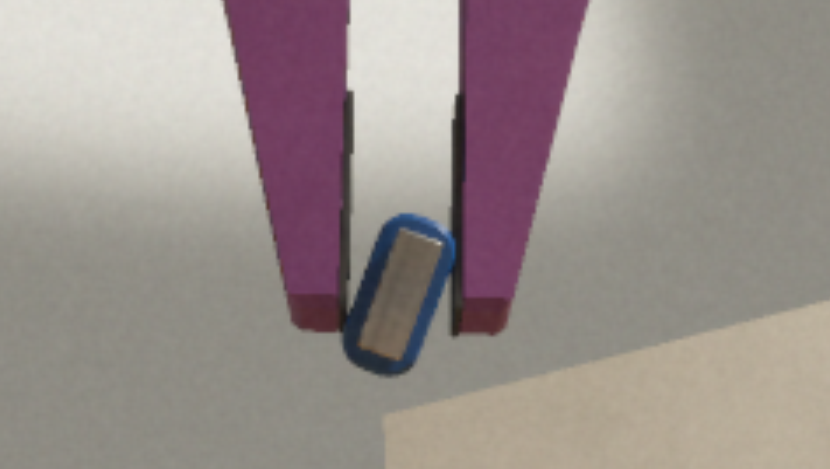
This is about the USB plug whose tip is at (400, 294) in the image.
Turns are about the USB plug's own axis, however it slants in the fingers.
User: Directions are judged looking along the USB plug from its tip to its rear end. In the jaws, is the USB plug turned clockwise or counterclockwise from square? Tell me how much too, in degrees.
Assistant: 19 degrees clockwise
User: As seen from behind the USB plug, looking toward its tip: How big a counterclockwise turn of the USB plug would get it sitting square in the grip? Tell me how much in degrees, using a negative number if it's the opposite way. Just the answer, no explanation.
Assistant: -19
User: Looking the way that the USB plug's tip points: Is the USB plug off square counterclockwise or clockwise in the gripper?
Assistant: counterclockwise
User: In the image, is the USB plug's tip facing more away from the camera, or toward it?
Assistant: toward
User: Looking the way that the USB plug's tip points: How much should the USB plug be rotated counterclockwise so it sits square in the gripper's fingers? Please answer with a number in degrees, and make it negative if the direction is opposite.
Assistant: -19
